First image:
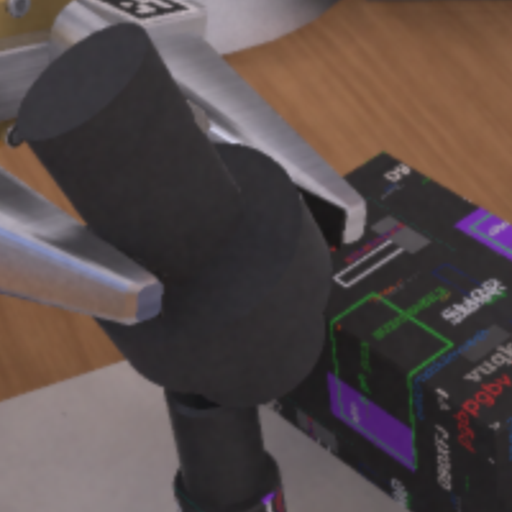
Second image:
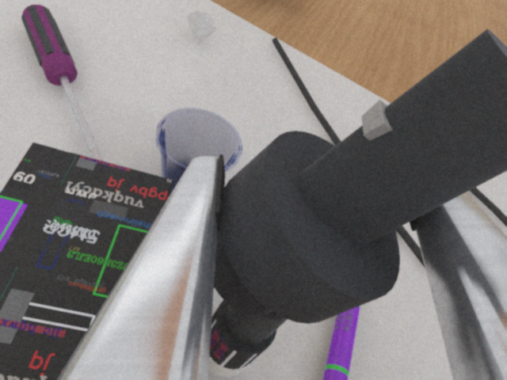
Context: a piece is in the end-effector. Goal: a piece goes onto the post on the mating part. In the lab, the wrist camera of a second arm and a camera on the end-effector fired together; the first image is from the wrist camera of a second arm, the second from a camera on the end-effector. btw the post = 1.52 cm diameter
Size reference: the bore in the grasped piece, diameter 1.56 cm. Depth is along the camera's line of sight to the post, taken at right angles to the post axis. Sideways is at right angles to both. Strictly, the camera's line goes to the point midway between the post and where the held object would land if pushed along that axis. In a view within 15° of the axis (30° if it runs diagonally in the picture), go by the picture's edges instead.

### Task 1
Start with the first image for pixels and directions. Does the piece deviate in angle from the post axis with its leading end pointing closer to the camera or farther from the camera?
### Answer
Farther
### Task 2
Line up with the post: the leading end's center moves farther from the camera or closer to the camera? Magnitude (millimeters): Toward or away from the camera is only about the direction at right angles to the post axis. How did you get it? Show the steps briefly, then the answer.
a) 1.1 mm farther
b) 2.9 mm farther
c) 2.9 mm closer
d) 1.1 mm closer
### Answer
The first image: leading end at (254, 343), post at (207, 381)
The second image: leading end at (247, 264), post at (275, 288)
Let g be the gap along the axis, d the offset away from the first image's camera, and s the offset to the right in the first image
s ≈ 8.9 mm
In the first image it looks 4.9 mm out along the axis: 0.73 g + 0.68 d - 0.01 s = 4.9
In the second image it looks -0.3 mm out along the axis: 0.52 g - 0.85 d = -0.3
Solving: g = 4.1 mm, d = 2.9 mm
=> c
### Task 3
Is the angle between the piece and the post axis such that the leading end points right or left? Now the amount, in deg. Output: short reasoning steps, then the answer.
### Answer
Leading end at (254, 343)
50 mm back along its center line: (137, 164)
If it were straight, that would be at (214, 94)
The difference has a component of 88.1 px left
At about 6.89 px/mm, that's 88.1 / 6.89 = 12.8 mm
Its tail end leans asin(12.8 / 50) = 15° that way, so its leading end points right
=> Right, 15°
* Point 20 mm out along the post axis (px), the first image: (190, 292)
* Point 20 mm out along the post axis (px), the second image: (306, 252)
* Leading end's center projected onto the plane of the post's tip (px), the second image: (242, 272)
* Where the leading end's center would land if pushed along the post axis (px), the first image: (257, 361)
